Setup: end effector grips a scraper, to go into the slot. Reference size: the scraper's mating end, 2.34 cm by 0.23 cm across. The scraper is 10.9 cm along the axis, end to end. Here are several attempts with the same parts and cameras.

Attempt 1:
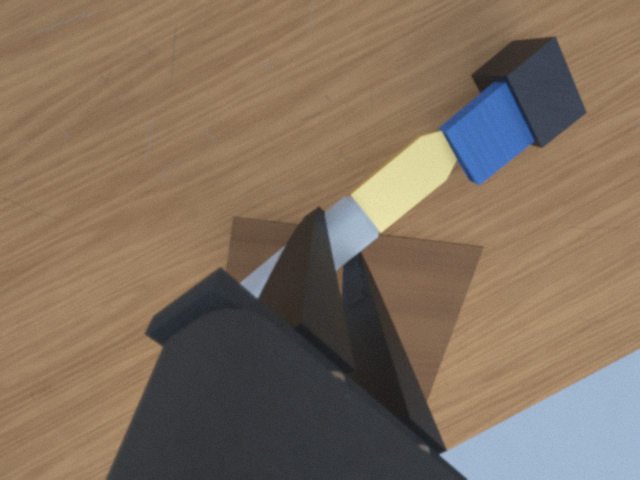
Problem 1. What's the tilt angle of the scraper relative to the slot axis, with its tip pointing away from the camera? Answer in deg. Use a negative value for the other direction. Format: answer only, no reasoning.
0
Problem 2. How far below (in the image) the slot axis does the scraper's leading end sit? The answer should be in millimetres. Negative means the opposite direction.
-6.4

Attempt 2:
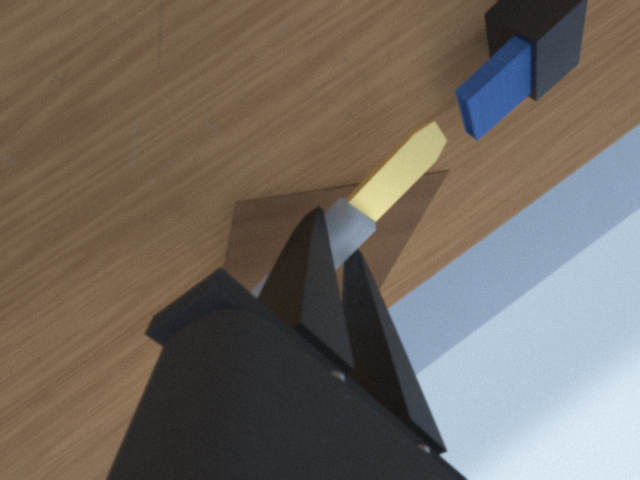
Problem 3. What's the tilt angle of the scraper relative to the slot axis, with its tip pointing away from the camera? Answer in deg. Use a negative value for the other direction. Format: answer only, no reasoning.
-5
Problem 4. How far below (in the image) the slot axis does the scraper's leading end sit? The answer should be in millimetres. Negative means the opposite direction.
-3.2

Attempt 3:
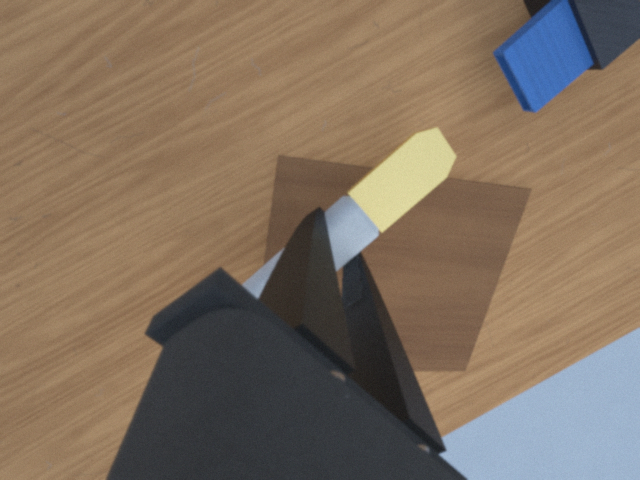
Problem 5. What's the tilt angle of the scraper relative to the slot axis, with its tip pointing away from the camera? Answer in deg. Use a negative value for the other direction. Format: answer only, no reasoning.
0
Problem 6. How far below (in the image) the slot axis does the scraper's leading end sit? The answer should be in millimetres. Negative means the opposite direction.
0.0

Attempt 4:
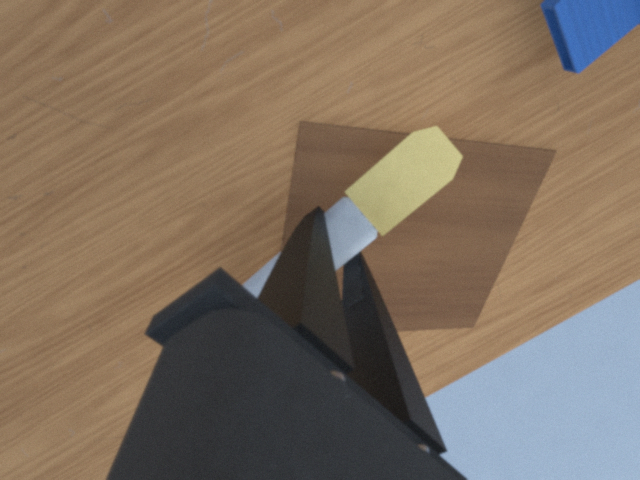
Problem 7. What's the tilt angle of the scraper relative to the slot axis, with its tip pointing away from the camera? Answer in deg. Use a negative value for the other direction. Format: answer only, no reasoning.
-4
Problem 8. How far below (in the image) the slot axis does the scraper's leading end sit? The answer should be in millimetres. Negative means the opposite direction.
1.9

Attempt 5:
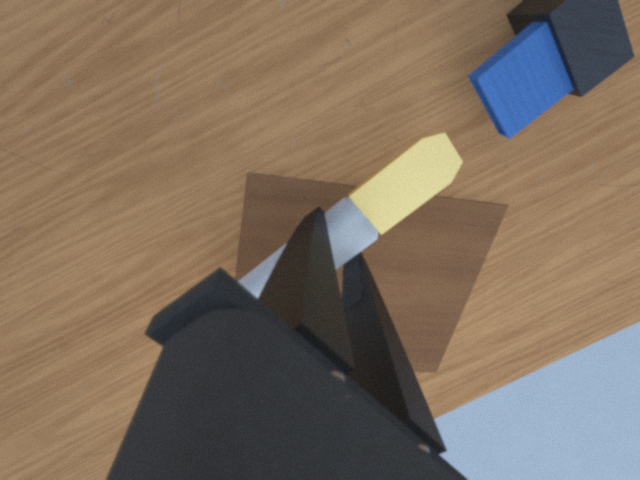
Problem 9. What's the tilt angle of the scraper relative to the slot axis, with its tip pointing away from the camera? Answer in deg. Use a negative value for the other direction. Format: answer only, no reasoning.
-1
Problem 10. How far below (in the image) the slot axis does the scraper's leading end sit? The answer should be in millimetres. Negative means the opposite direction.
3.2

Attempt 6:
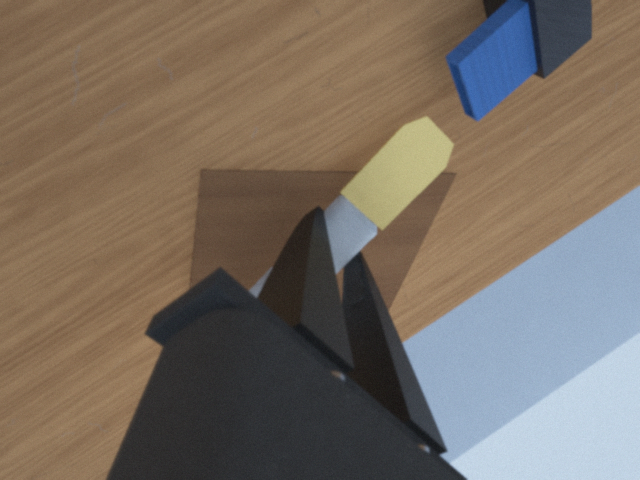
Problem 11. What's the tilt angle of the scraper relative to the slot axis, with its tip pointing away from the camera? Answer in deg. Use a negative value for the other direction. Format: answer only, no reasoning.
-8
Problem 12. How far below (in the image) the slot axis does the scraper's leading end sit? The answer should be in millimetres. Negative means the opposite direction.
5.5

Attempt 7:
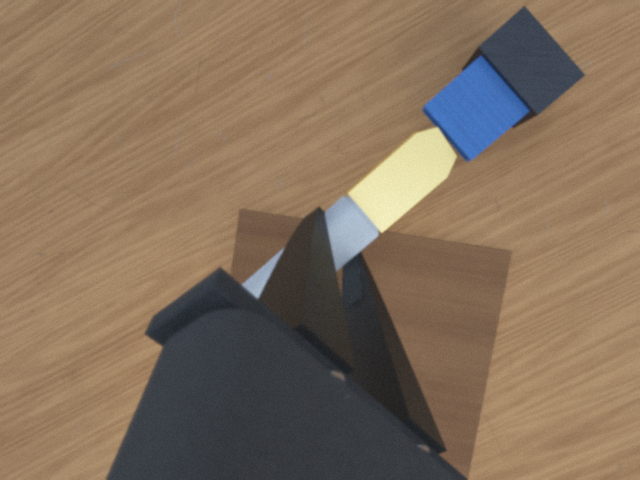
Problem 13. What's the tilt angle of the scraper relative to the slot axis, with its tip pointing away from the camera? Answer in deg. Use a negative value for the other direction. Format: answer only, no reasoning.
0
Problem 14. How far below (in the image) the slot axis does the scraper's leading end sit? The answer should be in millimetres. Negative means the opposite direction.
2.3
